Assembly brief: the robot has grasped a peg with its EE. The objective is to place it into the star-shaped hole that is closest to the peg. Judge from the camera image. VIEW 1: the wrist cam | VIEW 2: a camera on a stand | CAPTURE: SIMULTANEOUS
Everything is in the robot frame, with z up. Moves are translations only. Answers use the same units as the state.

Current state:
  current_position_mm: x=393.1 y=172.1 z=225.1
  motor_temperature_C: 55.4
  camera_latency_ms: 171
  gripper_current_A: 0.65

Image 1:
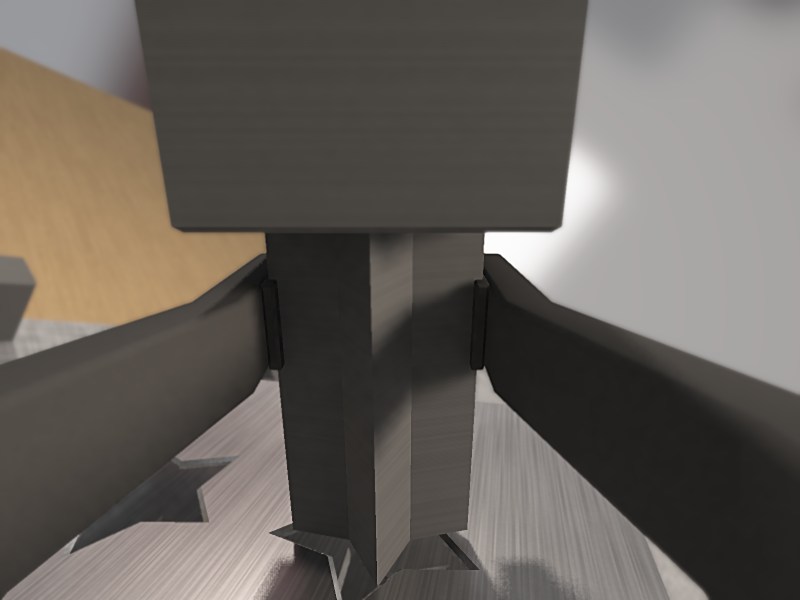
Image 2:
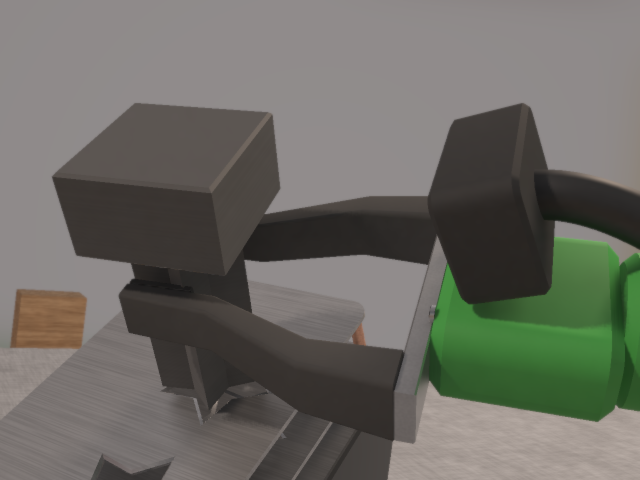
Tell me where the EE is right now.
x=393.1 y=172.1 z=225.1
